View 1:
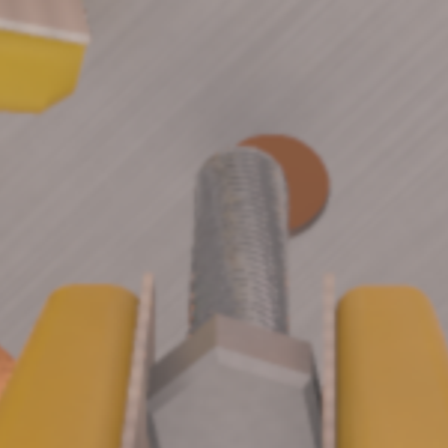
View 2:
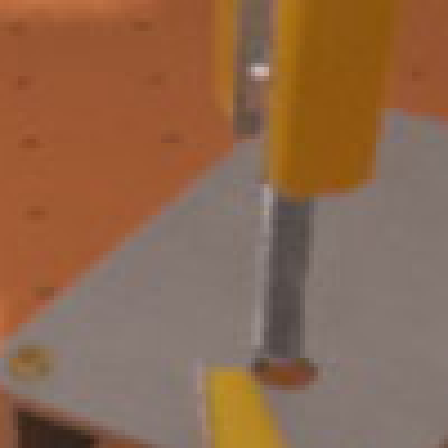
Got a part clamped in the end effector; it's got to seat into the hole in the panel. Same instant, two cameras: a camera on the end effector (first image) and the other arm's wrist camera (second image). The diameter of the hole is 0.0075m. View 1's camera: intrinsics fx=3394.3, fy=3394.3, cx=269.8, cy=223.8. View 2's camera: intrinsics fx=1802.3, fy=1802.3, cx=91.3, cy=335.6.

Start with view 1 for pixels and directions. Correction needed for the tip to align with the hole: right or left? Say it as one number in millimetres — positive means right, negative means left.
2
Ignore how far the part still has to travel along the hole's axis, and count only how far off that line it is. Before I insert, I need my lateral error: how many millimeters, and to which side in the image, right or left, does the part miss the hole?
2 mm, left
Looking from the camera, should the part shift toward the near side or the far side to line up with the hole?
Far side
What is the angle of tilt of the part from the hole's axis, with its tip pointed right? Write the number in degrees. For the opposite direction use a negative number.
-1
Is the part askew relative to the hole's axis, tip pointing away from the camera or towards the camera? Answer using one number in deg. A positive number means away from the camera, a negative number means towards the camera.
0
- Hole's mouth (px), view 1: (272, 187)
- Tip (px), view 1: (241, 187)
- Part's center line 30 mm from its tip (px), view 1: (236, 396)
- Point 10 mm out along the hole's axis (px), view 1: (269, 250)
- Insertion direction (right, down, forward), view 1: [0.02, -0.40, 0.92]
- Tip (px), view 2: (276, 349)
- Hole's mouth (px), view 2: (284, 370)
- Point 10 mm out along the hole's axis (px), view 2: (290, 296)
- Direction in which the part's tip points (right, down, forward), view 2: [0.00, 0.85, 0.53]
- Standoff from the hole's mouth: 4 mm
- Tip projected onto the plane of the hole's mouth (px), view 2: (274, 381)
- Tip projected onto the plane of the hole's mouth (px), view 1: (243, 161)
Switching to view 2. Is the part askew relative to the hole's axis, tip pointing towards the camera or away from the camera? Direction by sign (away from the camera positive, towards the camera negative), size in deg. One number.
-1
